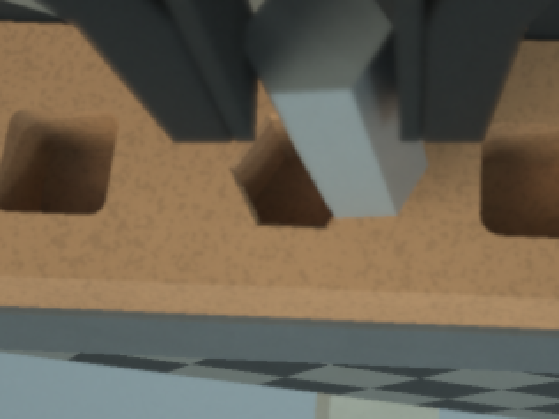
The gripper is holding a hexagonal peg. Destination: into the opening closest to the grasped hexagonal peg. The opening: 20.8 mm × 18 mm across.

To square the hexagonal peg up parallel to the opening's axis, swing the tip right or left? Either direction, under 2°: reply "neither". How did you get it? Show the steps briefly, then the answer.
Tip at (367, 168)
30 mm back along its center line: (323, 57)
If it were straight, that would be at (353, 71)
The difference has a component of 25.0 px left
At about 8.55 px/mm, that's 25.0 / 8.55 = 2.9 mm
Its rear end leans asin(2.9 / 30) = 6° that way, so its tip points right
Answer: left
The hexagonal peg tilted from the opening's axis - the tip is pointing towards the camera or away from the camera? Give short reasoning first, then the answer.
Tip at (367, 168)
30 mm back along its center line: (323, 57)
If it were straight, that would be at (353, 71)
The difference has a component of 22.0 px away from the camera
At about 7.59 px/mm, that's 22.0 / 7.59 = 2.9 mm
Its rear end leans asin(2.9 / 30) = 6° that way, so its tip points towards the camera
Answer: towards
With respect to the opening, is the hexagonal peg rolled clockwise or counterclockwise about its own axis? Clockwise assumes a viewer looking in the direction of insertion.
counterclockwise
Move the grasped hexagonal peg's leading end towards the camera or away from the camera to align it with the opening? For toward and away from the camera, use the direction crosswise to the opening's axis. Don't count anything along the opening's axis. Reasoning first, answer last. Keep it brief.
Tip at (367, 168), opening at (297, 170)
Gap along the axis ≈ 11.3 mm
Pushed straight in, it lands at (371, 195)
Its miss has a component of 41.7 px towards the camera
Scale that way ≈ 5.82 px/mm
Offset = 41.7 / 5.82 = 7.2 mm
Answer: away
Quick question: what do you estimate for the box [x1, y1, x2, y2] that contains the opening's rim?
[236, 118, 358, 224]
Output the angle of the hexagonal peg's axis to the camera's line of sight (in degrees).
28
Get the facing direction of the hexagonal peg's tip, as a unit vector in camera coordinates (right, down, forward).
[0.13, 0.39, 0.91]
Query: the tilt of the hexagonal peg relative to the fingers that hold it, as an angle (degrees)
9
